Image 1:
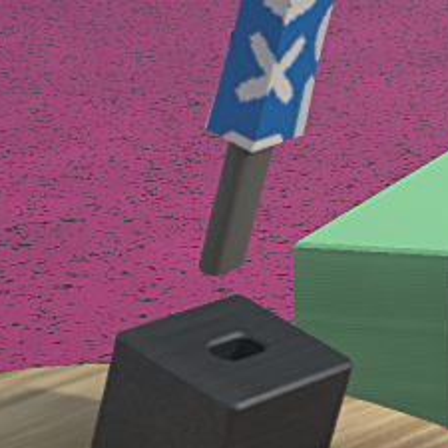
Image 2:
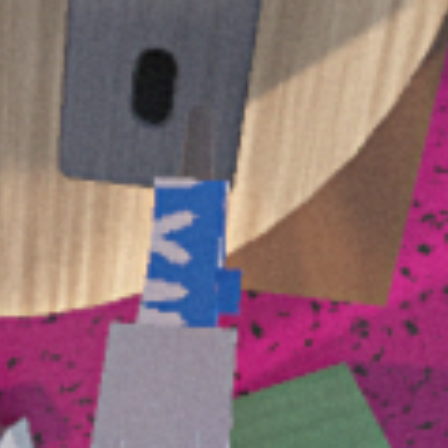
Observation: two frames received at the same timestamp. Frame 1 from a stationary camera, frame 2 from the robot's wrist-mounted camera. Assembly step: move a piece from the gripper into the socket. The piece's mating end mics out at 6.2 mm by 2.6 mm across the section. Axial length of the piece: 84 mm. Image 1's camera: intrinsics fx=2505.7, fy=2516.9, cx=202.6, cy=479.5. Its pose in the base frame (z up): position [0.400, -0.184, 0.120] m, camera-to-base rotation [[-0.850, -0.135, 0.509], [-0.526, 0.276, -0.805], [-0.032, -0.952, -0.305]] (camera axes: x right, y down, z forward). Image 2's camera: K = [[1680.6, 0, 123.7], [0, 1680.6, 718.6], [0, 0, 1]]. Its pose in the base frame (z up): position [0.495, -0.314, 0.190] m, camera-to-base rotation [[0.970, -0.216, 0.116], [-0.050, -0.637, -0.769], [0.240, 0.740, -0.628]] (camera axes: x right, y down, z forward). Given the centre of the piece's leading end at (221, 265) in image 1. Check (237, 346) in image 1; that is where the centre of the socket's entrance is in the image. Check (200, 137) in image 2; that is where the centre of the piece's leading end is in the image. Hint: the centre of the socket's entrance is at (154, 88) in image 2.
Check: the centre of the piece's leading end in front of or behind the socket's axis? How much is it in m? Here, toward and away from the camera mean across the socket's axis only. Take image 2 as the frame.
0.000 m
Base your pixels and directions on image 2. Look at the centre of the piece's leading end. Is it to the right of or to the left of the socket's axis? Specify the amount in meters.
right, 0.005 m
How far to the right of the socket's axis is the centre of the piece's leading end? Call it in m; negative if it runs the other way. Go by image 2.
+0.005
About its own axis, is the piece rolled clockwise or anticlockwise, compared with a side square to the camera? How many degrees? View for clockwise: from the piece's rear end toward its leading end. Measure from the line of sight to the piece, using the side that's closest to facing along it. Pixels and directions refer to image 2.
anticlockwise, 4°
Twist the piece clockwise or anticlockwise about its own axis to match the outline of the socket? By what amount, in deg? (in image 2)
clockwise, 5°
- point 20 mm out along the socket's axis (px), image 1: (284, 166)
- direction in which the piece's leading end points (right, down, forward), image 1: [-0.22, 0.84, 0.49]
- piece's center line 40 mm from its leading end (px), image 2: (168, 427)
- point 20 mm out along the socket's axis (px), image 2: (136, 210)
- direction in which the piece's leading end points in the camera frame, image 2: [0.09, -0.74, 0.67]
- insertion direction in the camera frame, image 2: [0.09, -0.74, 0.67]
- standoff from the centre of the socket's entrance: 0.007 m
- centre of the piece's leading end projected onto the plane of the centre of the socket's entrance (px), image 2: (205, 97)
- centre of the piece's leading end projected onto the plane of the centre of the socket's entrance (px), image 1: (205, 325)
